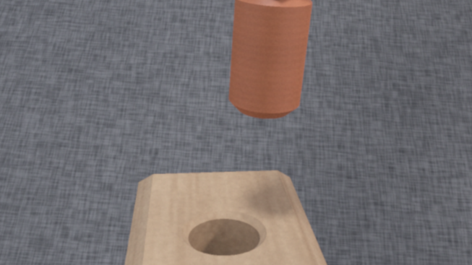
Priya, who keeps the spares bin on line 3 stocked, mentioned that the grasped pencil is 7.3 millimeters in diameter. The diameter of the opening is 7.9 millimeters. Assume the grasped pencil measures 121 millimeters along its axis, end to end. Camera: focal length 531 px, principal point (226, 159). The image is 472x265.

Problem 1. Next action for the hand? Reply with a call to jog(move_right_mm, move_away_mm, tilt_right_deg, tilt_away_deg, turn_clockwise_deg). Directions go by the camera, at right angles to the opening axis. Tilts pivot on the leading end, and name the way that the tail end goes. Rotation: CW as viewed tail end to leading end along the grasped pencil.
jog(-3.9, -2.3, -3, 2, 0)
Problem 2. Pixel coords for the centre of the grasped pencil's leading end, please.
(263, 109)
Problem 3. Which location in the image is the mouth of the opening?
(224, 231)
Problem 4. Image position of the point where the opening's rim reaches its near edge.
(222, 251)
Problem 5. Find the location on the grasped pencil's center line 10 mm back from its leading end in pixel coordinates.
(272, 10)
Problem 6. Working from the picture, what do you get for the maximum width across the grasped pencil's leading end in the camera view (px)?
51 px
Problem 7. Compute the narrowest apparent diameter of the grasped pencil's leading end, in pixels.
18 px
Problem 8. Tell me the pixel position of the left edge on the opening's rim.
(188, 230)
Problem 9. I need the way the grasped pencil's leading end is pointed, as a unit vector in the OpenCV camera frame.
[-0.06, 0.90, 0.44]
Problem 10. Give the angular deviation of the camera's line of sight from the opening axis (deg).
58.3 degrees
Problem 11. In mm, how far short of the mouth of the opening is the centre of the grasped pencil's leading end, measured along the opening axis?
13.4 mm
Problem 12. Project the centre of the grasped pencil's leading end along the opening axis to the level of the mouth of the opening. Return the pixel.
(259, 221)
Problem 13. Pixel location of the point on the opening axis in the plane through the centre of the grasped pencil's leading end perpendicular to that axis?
(224, 116)
